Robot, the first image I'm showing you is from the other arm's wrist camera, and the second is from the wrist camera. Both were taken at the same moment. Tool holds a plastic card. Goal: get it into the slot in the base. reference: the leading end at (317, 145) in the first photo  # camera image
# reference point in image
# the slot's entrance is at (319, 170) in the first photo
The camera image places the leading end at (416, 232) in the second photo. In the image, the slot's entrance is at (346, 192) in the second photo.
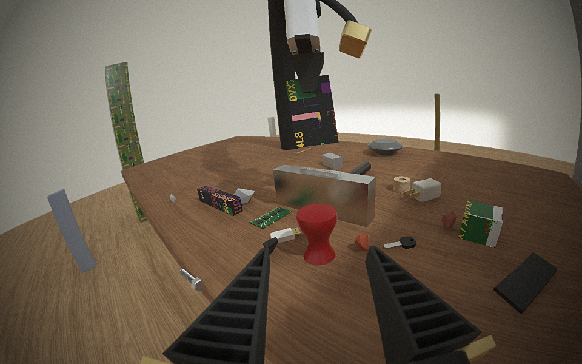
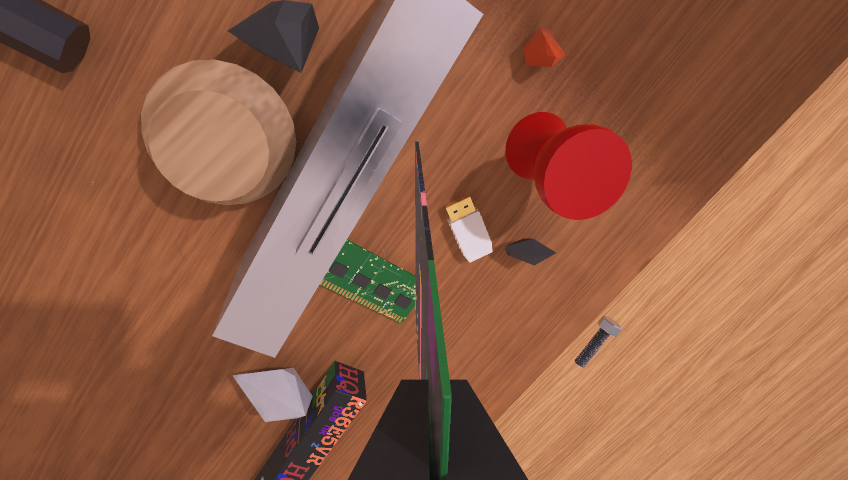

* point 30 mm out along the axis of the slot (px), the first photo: (318, 148)
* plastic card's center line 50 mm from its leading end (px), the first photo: (311, 105)
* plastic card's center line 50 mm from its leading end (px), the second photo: (425, 351)
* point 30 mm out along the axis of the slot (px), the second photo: (349, 225)
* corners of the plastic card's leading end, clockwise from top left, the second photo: (415, 146), (418, 146), (418, 304), (415, 304)
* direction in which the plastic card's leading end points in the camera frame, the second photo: [-0.05, -0.49, 0.87]
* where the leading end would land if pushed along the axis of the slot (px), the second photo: (399, 190)
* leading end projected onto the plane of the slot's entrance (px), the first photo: (319, 174)
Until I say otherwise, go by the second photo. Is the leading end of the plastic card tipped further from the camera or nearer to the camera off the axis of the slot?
nearer
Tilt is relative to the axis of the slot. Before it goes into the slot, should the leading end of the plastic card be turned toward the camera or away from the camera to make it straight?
away
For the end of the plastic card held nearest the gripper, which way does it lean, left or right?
left
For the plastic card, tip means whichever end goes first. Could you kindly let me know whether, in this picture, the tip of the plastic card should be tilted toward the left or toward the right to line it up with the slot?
The tip should be tilted toward the left.
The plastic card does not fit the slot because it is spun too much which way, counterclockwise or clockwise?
counterclockwise
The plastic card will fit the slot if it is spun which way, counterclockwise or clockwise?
clockwise
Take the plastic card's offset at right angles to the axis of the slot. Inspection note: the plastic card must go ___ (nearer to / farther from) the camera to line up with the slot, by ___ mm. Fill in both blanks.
Nearer to, 3.9 mm
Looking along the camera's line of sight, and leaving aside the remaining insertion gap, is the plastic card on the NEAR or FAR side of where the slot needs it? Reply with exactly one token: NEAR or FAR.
FAR
